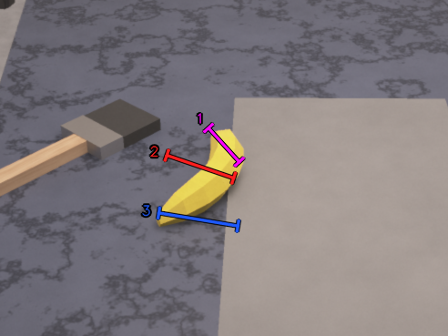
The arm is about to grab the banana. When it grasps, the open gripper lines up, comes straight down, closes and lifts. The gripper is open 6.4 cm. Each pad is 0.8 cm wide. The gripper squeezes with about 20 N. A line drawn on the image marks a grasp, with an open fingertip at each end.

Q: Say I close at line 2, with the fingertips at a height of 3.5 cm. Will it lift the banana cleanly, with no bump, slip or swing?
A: No
